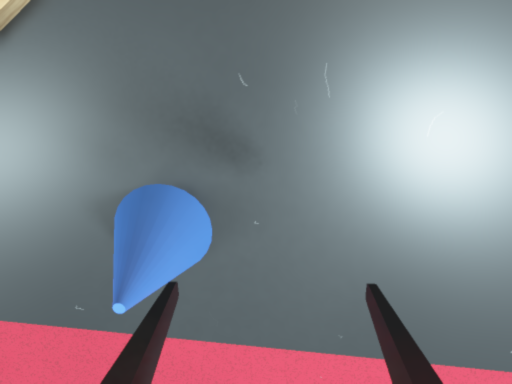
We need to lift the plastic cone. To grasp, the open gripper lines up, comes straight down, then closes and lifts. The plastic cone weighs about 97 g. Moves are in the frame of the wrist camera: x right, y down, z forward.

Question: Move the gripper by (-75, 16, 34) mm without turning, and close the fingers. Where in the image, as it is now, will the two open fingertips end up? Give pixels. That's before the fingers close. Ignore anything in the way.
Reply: (42, 301) and (194, 303)

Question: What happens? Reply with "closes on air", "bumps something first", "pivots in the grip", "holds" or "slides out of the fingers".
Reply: holds

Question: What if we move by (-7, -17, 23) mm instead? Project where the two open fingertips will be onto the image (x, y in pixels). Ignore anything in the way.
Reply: (173, 240) and (336, 241)

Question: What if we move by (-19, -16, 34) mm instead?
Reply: (155, 238) and (308, 239)
